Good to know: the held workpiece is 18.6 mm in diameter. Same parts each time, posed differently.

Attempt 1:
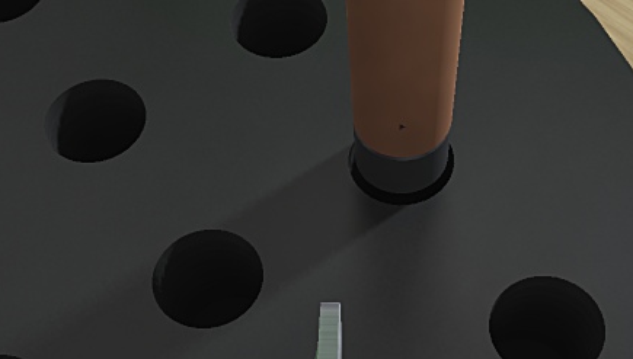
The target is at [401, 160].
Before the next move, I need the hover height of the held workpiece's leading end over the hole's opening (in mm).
1.1

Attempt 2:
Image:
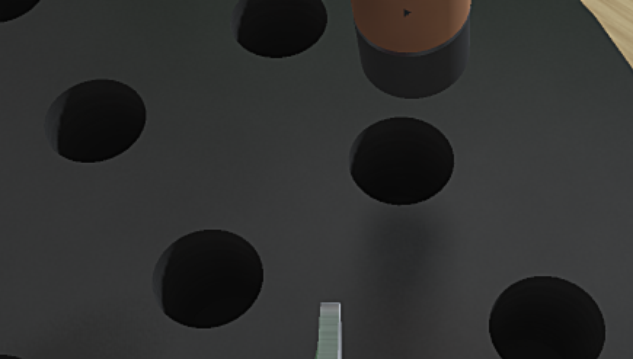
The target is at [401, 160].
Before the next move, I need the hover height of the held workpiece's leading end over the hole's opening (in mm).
29.6

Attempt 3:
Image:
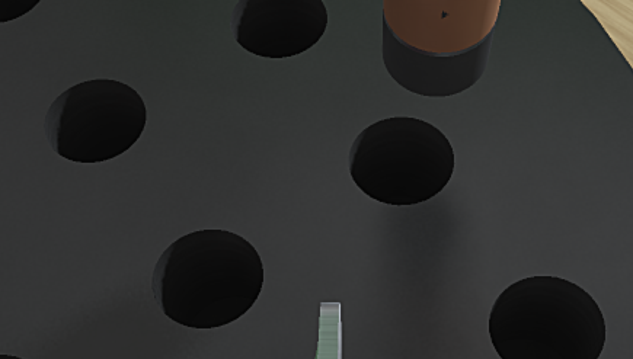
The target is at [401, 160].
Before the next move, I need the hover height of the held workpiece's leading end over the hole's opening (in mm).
27.0

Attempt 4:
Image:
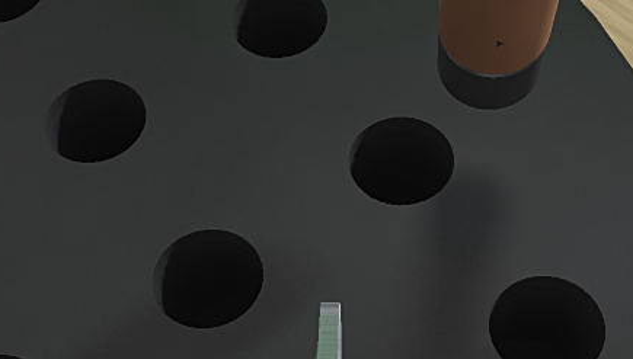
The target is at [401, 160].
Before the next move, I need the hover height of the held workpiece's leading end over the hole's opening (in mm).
22.2

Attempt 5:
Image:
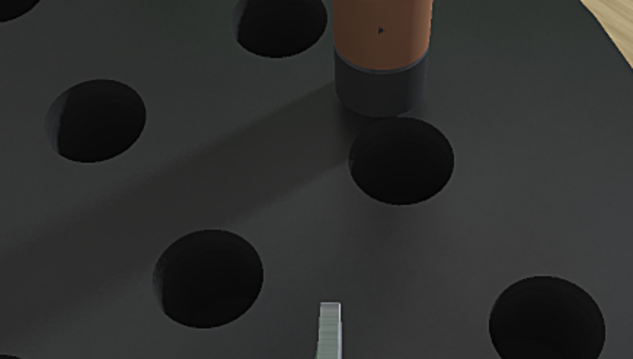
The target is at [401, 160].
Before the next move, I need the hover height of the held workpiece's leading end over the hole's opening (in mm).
2.6

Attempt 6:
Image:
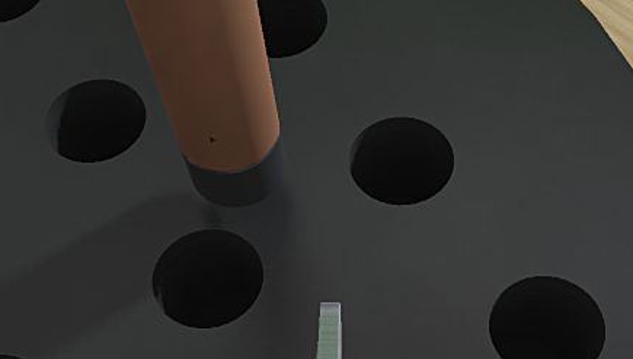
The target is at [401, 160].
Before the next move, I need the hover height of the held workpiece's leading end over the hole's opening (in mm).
6.7

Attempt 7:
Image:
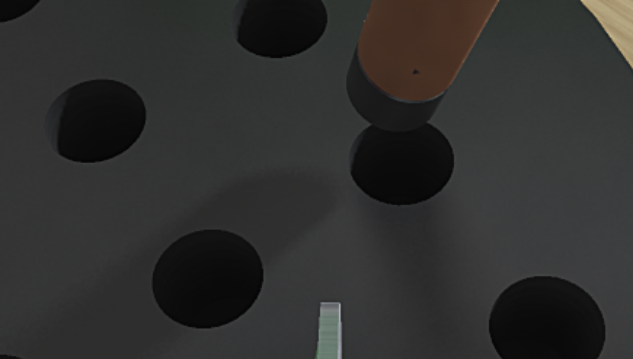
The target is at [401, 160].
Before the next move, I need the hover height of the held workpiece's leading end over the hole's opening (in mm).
12.2

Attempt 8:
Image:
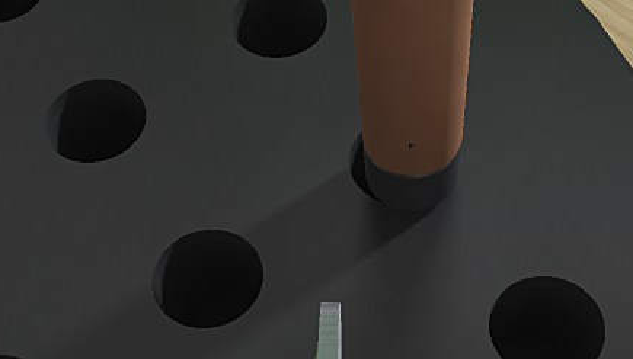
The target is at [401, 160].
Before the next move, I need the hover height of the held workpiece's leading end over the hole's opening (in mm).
0.8
